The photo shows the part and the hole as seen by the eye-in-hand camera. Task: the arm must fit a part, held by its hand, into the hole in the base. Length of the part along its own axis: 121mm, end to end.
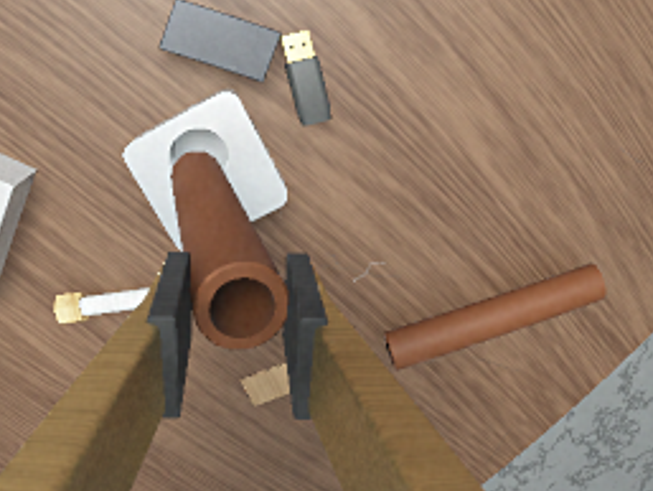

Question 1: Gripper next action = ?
Tilt the part's tail end 9° to the left, pivoting on its tip. Shift the part 5 mm toward the top of the picture. Then push it straight in.
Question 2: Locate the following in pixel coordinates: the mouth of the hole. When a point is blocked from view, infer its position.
[198, 158]
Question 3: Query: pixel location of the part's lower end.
[196, 176]
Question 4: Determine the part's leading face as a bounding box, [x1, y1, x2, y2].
[170, 150, 222, 200]
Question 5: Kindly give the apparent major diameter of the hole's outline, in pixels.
61 px
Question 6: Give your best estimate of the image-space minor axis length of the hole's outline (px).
59 px
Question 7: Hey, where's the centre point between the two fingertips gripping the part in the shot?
[237, 295]
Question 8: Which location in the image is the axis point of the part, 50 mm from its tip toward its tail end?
[208, 211]
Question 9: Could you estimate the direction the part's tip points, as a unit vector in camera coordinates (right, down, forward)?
[-0.20, -0.44, 0.87]
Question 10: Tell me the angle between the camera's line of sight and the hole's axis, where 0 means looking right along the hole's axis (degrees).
12°
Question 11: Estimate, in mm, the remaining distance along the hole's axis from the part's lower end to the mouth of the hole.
Hard to tell from nearly end-on: probably 0 to 24 mm. A side view would help.
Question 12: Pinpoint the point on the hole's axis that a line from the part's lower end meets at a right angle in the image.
[196, 163]
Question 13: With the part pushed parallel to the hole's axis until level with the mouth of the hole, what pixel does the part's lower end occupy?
[198, 170]
